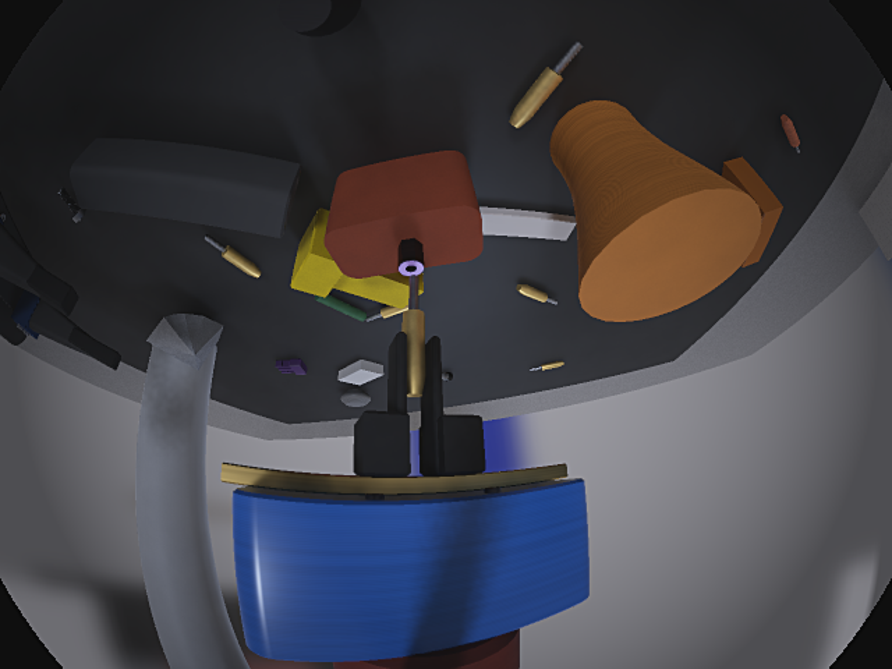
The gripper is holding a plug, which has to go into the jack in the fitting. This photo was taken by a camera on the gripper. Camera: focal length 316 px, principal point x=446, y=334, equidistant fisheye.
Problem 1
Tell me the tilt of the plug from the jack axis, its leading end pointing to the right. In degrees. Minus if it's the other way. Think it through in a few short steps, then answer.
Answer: Leading end at x=413, y=276
30 mm back along its center line: x=413, y=343
If it were straight, that would be at x=417, y=342
The difference has a component of 4.3 px to the left
At about 2.71 px/mm, that's 4.3 / 2.71 = 1.6 mm
Its rear end leans asin(1.6 / 30) = 3° that way, so its leading end points to the right
Answer: 3

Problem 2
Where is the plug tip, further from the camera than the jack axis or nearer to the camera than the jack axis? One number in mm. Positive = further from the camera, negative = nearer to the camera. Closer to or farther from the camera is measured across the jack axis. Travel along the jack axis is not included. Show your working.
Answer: Leading end at x=413, y=276, jack at x=411, y=268
Gap along the axis ≈ 3.0 mm
Pushed straight in, it lands at x=413, y=270
Its miss has a component of 2.3 px further from the camera
Scale that way ≈ 1.46 px/mm
Offset = 2.3 / 1.46 = 1.6 mm
Answer: 1.6

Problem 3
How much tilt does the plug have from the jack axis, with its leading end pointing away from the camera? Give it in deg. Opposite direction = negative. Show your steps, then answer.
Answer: If it were straight, the plug would be seen about 53° from end-on
It's seen about 54° from end-on
Its rear end leans 54 - 53 = 1° further from the camera, so its leading end points nearer to the camera
Answer: -1
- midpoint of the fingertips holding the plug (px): x=413, y=341
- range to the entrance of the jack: 13.2 cm
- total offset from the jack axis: 1.9 mm
